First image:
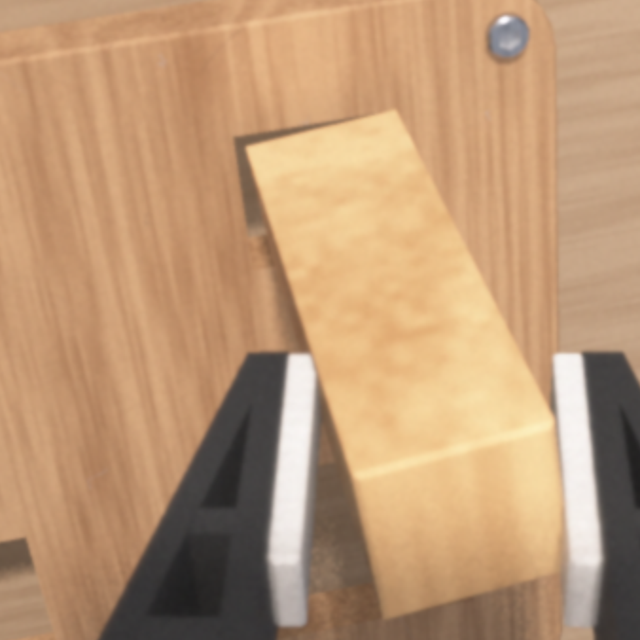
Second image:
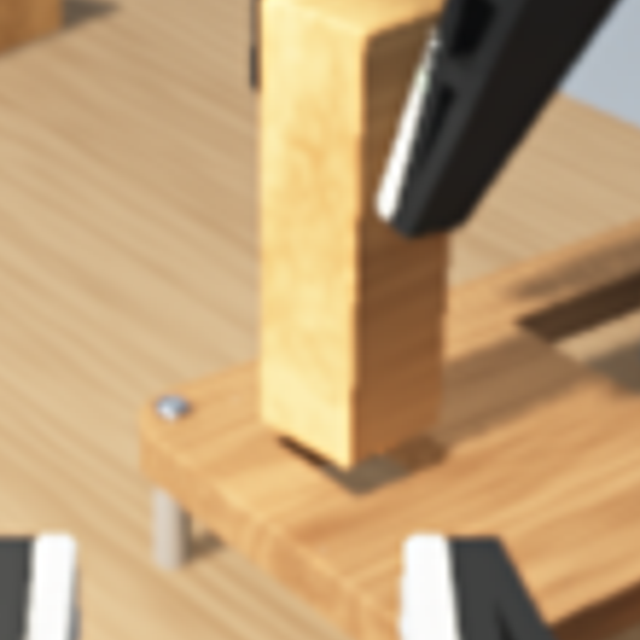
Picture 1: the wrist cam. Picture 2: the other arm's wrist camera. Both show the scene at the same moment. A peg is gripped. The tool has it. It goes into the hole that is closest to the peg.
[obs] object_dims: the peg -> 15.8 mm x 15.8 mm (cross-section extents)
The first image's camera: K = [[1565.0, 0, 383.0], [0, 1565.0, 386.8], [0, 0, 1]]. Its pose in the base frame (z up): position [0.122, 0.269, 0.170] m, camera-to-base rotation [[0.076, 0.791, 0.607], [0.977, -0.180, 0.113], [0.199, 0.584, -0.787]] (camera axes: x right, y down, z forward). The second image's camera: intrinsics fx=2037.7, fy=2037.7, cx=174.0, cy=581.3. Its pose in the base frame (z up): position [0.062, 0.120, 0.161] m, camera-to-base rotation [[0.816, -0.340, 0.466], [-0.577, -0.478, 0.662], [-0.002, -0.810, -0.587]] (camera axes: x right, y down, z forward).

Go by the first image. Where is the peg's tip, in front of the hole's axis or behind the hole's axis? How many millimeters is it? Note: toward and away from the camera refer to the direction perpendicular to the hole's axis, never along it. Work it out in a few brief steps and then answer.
The first image: tip at (333,192), hole at (319,192)
The second image: tip at (349,423), hole at (365,448)
Let g be the gap along the axis, d the offset away from the first image's camera, and s the offset to the right in the first image
s ≈ 1.4 mm
In the first image it looks 0.4 mm out along the axis: 0.51 g + 0.86 d - 0.01 s = 0.4
In the second image it looks 3.0 mm out along the axis: 0.85 g + 0.42 d + 0.32 s = 3.0
Solving: g = 3.9 mm, d = -1.8 mm
Final answer: in front, 1.8 mm
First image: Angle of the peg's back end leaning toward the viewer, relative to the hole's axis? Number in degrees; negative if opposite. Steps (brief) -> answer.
If it were straight, the peg would be seen about 31° from end-on
It's seen about 31° from end-on
Its back end leans 31 - 31 = 0°
Final answer: 0
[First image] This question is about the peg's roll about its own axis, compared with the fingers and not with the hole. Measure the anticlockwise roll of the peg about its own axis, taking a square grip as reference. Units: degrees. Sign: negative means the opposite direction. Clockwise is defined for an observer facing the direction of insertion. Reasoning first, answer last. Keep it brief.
Across its tip, its midline runs from (265,209) to (401,175)
Square in the fingers, that would run from (263,201) to (402,183)
So it's rolled about 8° anticlockwise
Final answer: 8
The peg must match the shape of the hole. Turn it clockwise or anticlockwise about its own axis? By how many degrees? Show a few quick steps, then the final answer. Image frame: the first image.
Across its tip, its midline runs from (265,209) to (401,175)
Matched to the hole, that would run from (264,204) to (402,180)
So it's rolled about 5° anticlockwise
Final answer: clockwise, 5°
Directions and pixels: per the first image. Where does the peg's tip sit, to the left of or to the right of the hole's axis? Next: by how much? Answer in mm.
right, 1.4 mm
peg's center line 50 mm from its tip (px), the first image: (452,489)
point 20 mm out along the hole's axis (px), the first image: (353,292)
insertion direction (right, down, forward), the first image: [-0.20, -0.58, 0.79]
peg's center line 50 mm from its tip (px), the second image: (363,36)
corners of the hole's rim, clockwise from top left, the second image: (273,440), (374,400), (459,456), (356,499)
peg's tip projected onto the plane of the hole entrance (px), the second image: (348,449)
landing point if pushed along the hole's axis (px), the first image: (327,174)
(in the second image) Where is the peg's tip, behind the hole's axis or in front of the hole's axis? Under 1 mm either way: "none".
none
